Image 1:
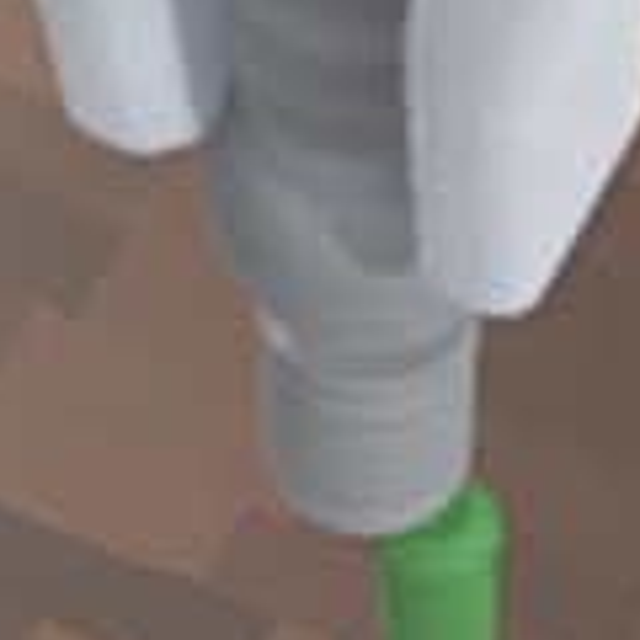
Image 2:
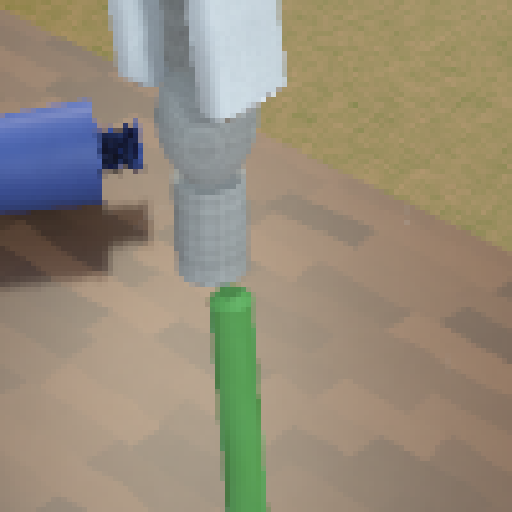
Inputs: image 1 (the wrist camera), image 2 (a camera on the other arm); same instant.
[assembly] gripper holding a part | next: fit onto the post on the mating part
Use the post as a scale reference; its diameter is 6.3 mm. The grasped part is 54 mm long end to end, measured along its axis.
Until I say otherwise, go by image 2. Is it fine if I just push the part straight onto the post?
Not yet. Swing the part's tail end 2° left and 3° towards the camera, pivoting on its bottom. Move the part 2.2 mm right and 4.1 mm towards the camera. Then slide it straight on.
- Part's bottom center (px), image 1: (367, 447)
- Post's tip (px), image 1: (437, 511)
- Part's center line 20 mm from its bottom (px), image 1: (366, 231)
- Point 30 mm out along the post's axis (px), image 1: (438, 214)
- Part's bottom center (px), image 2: (212, 267)
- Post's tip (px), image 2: (229, 291)
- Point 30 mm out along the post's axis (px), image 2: (215, 110)
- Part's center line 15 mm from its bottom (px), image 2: (208, 176)
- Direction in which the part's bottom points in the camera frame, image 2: [-0.02, 0.90, 0.44]
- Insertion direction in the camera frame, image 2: [0.01, 0.88, 0.48]
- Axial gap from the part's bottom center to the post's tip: 1.5 mm
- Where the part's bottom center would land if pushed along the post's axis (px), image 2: (213, 275)
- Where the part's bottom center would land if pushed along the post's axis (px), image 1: (368, 459)

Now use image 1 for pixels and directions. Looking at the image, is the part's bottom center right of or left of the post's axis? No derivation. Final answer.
Left
